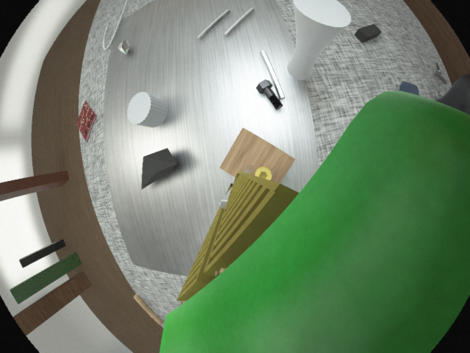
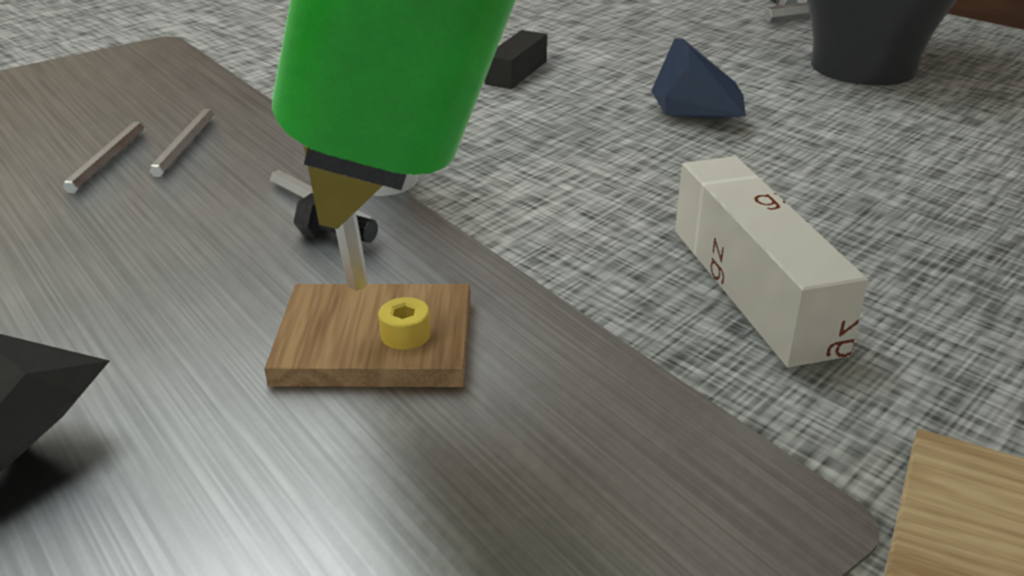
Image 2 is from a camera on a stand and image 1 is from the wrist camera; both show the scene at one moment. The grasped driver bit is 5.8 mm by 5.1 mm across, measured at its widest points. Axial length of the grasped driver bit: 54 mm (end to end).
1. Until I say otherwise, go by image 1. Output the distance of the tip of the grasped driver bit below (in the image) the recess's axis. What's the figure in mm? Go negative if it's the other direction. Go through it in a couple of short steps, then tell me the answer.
Tip at (250, 168), recess at (263, 175)
Gap along the axis ≈ 8.3 mm
Pushed straight in, it lands at (251, 167)
Its miss has a component of 8.0 px up in the image
Scale that way ≈ 1.24 px/mm
Offset = 8.0 / 1.24 = 6.5 mm
Answer: -6.5
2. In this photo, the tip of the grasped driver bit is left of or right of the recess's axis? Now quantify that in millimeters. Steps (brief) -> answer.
Tip at (250, 168), recess at (263, 175)
Gap along the axis ≈ 8.3 mm
Pushed straight in, it lands at (251, 167)
Its miss has a component of 12.2 px left
Scale that way ≈ 1.25 px/mm
Offset = 12.2 / 1.25 = 9.8 mm
Answer: left, 9.8 mm
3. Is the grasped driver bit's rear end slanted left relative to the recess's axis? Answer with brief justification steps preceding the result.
Tip at (250, 168)
50 mm back along its center line: (227, 201)
If it were straight, that would be at (241, 178)
The difference has a component of 14.3 px left
At about 2.12 px/mm, that's 14.3 / 2.12 = 6.7 mm
Its rear end leans asin(6.7 / 50) = 8° that way, so its tip points right
Answer: yes
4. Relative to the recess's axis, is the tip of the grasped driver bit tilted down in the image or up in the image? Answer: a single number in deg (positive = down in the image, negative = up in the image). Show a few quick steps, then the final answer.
Tip at (250, 168)
50 mm back along its center line: (227, 201)
If it were straight, that would be at (241, 178)
The difference has a component of 24.3 px down in the image
At about 2.1 px/mm, that's 24.3 / 2.1 = 11.6 mm
Its rear end leans asin(11.6 / 50) = 13° that way, so its tip points up in the image
Answer: -13
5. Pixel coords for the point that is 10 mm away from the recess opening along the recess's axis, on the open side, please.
(263, 177)
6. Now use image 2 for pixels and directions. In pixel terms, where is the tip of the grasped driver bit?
(357, 283)
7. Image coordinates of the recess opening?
(403, 310)
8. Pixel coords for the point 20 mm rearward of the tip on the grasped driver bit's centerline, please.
(347, 230)
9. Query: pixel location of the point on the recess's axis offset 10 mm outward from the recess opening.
(401, 279)
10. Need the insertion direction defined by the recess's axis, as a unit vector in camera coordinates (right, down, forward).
[0.01, 0.84, 0.55]
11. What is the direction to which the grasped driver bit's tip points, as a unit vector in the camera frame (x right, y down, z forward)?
[0.01, 0.66, 0.75]
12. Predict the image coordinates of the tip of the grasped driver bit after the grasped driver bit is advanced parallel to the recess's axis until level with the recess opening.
(360, 309)
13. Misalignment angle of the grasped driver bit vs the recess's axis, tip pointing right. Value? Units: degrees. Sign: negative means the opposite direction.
3
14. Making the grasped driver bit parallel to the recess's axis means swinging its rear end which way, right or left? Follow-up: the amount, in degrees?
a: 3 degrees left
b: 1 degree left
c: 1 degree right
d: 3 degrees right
d
